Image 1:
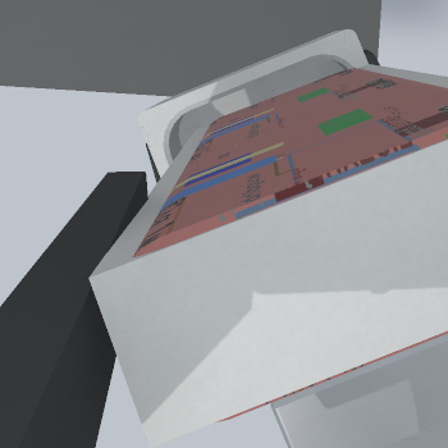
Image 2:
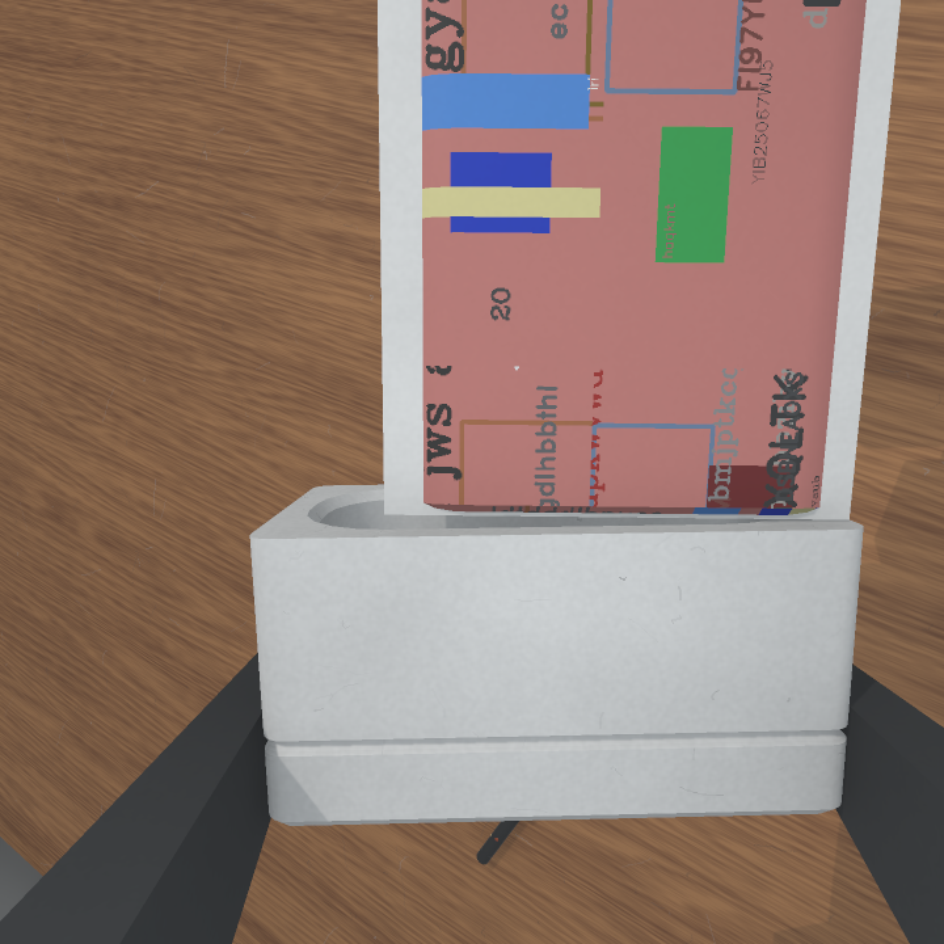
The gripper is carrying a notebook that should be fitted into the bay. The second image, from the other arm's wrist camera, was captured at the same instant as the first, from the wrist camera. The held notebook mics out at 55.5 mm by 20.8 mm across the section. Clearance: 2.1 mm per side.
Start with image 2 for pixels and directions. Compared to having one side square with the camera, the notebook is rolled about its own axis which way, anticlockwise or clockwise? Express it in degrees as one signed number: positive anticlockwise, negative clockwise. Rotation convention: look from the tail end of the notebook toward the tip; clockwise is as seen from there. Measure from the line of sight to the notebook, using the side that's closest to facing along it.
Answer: +10
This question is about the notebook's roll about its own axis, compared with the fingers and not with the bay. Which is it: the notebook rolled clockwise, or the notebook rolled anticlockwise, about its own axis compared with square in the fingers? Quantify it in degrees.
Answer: 20 deg anticlockwise
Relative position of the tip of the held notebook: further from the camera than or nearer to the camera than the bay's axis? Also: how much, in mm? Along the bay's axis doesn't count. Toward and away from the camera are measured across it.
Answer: 2.1 mm nearer
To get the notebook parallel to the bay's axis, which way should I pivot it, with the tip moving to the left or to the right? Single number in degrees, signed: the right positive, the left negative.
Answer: +1
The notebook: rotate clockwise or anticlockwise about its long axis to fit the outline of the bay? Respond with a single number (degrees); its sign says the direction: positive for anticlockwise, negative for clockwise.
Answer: +1
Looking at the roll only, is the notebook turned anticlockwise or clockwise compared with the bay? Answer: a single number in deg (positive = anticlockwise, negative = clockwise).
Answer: -1
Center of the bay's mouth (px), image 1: (266, 125)
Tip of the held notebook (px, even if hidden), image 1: (295, 126)
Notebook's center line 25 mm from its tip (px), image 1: (301, 138)
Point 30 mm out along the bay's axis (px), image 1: (265, 140)
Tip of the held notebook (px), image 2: (606, 501)
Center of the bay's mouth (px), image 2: (543, 503)
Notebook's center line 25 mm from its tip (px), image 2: (614, 305)
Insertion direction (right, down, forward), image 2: [0.01, 0.99, 0.16]
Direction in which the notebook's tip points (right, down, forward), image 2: [-0.01, 0.99, 0.16]
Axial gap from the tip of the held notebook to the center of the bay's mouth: 0.8 mm
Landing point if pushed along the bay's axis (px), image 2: (606, 507)
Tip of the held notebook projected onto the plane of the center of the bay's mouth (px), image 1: (295, 125)
